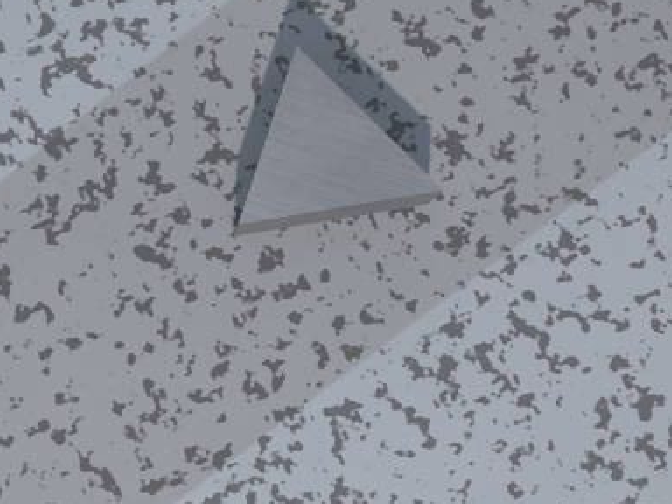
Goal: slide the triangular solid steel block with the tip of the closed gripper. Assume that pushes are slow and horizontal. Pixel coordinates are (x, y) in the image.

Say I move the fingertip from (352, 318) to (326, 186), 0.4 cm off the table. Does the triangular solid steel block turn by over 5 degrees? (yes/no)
no
